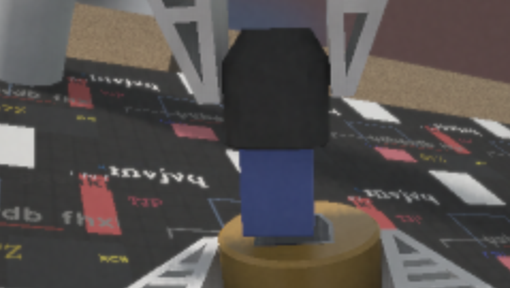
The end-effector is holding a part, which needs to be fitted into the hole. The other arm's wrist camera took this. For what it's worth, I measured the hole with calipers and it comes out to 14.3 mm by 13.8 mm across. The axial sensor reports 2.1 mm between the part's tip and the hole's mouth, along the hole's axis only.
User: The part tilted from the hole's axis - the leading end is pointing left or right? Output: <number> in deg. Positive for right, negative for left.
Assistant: -3
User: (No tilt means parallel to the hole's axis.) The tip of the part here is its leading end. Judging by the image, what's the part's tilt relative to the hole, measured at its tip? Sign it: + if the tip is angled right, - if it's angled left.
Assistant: -3°
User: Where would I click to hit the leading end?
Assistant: [280, 225]
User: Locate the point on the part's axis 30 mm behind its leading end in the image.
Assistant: [277, 73]
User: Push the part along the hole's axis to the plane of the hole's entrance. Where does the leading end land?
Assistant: [281, 235]
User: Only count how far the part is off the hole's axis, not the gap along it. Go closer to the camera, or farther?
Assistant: Farther.
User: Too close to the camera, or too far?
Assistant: Too close.
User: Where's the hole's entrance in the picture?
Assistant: [294, 228]
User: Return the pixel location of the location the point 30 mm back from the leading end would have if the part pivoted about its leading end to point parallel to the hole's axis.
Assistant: [269, 75]
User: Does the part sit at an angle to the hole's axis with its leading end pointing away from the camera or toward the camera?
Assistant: toward
